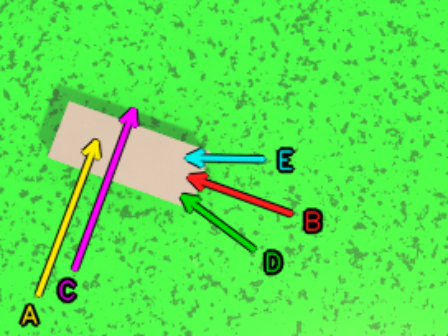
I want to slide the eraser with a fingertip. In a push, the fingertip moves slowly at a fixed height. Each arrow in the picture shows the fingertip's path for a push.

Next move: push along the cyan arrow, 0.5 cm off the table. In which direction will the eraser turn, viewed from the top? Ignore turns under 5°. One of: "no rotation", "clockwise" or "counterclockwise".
no rotation
